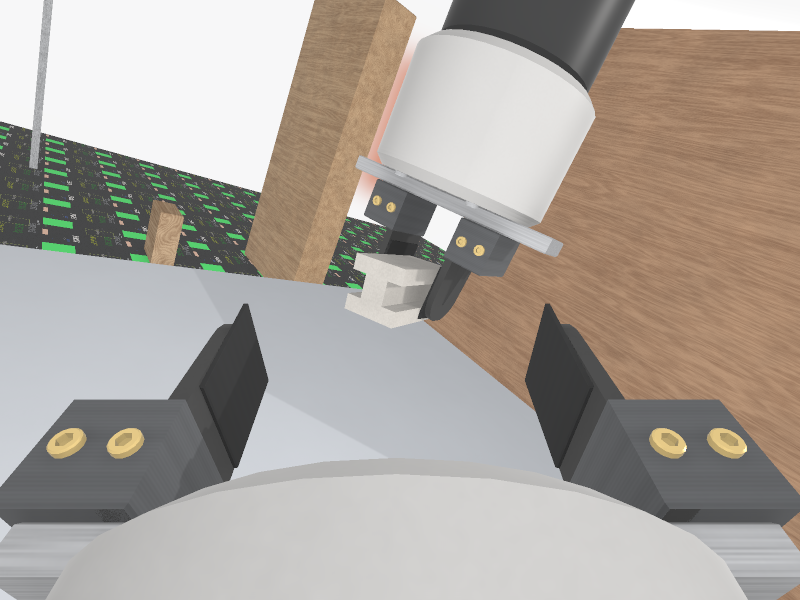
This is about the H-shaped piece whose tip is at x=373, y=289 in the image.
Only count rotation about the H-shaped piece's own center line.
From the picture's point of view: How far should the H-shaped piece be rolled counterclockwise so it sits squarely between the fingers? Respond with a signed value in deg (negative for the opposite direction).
-9

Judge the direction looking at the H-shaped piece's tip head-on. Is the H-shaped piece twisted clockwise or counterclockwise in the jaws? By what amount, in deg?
Counterclockwise, 9 deg

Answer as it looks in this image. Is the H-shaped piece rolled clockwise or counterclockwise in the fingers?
Counterclockwise
